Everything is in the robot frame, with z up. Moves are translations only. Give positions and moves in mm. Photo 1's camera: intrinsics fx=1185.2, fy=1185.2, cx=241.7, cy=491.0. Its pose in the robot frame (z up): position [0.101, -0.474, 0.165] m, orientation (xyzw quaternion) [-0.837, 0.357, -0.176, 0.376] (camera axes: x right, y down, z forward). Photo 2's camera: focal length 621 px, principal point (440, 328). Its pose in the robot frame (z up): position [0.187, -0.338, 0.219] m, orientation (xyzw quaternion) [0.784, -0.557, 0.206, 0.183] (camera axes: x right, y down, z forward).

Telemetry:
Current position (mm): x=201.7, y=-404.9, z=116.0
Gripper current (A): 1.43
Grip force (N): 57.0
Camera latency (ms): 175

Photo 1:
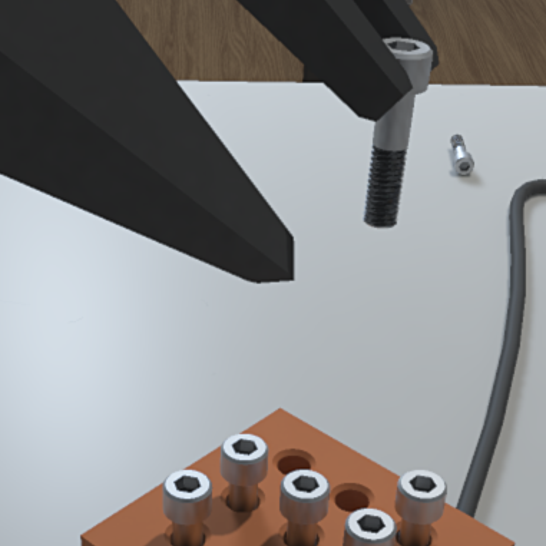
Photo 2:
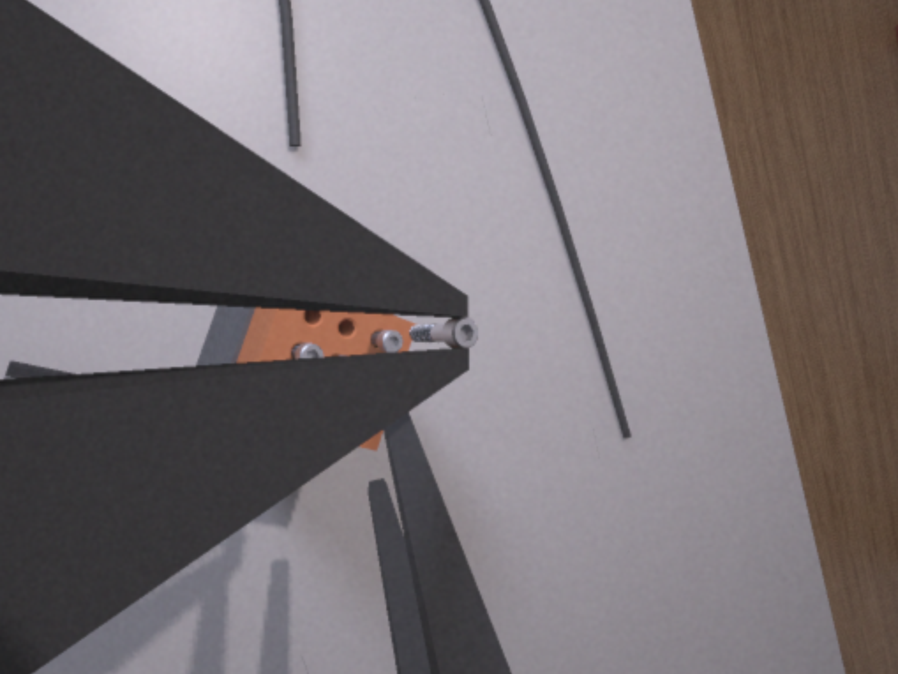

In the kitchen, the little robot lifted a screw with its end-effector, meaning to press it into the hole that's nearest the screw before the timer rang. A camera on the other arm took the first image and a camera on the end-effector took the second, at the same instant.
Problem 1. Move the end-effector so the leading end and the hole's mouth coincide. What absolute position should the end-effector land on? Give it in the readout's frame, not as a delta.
x=200.9, y=-406.1, z=76.0
